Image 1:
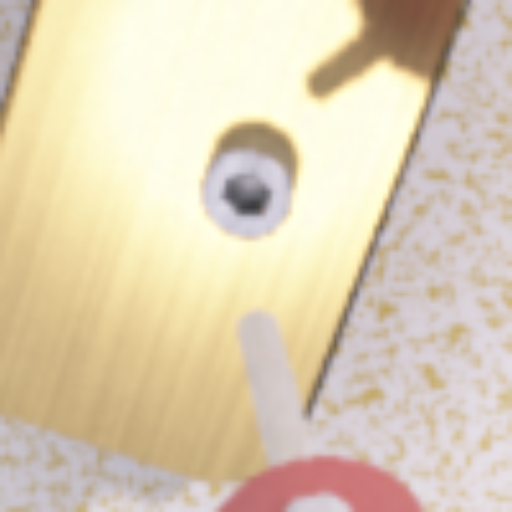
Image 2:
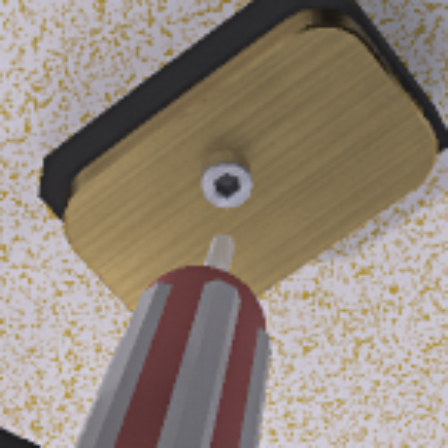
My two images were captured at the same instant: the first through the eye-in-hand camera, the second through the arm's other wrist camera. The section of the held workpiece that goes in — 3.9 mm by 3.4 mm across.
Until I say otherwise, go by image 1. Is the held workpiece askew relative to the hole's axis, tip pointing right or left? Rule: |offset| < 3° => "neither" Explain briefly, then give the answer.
Tip at (257, 326)
30 mm back along its center line: (302, 499)
If it were straight, that would be at (224, 477)
The difference has a component of 81.4 px right
At about 12.65 px/mm, that's 81.4 / 12.65 = 6.4 mm
Its back end leans asin(6.4 / 30) = 12° that way, so its tip points left
Answer: left
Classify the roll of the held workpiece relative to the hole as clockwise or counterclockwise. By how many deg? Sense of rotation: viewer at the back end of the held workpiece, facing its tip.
Hard to tell from this view: somewhere between 8° clockwise and 24° counterclockwise. I'd look again from closer, or from another side.
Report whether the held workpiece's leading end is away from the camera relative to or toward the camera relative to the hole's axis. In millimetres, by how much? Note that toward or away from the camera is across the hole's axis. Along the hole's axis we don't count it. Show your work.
Image 1: tip at (257, 326), hole at (246, 197)
Image 2: tip at (223, 243), hole at (227, 186)
Let g be the gap along the axis, d the offset away from image 1's camera, and s the offset to the right in image 1
s ≈ 3.8 mm
In image 1 it looks 10.8 mm out along the axis: 0.36 g + 0.93 d - 0.02 s = 10.8
In image 2 it looks 9.2 mm out along the axis: 0.42 g - 0.54 d - 0.73 s = 9.2
Solving: g = 29.1 mm, d = 0.4 mm
Answer: away, 0.4 mm
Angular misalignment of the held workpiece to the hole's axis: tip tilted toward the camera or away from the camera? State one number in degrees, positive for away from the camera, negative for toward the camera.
-1
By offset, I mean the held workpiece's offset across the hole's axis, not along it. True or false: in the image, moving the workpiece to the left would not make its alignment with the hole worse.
True
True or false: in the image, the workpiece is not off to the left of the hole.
True
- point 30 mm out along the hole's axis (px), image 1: (215, 315)
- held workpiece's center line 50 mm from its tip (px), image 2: (191, 360)
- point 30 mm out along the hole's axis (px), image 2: (237, 263)
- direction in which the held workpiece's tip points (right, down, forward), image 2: [0.11, -0.37, 0.92]
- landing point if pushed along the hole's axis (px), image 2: (215, 171)
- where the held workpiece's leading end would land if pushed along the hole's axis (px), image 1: (282, 211)
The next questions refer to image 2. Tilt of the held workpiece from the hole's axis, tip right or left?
right
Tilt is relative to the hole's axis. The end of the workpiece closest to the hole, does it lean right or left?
It leans right.
